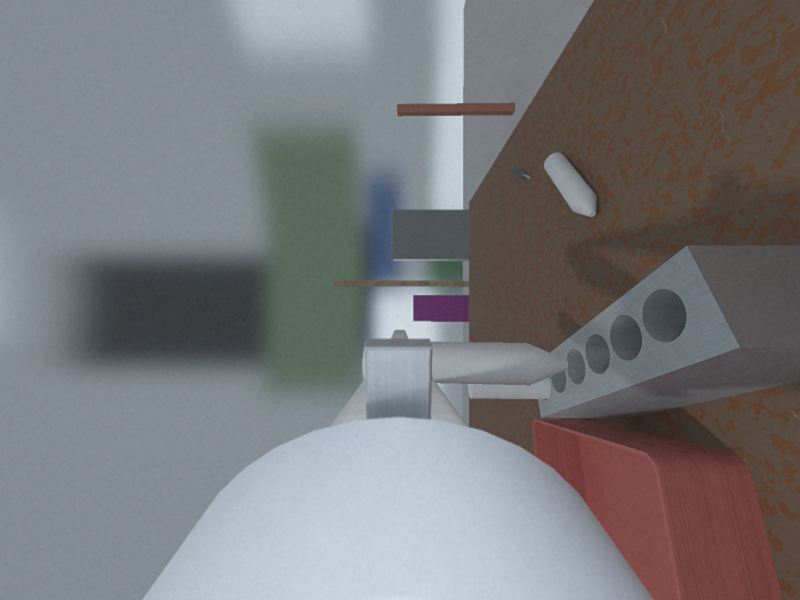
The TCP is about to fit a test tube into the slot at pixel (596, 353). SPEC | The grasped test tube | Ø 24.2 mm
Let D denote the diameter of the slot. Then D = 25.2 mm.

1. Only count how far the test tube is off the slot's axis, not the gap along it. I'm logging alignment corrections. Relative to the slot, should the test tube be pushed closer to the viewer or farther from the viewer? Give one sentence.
It should be pushed farther from the viewer.
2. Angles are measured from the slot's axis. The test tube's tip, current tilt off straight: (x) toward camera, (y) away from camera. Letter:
x
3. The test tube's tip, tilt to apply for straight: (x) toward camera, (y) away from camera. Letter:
y
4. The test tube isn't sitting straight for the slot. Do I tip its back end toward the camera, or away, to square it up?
Toward
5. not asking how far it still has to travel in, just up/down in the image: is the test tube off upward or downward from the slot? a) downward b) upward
a
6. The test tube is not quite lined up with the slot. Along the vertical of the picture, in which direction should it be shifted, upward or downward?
Upward
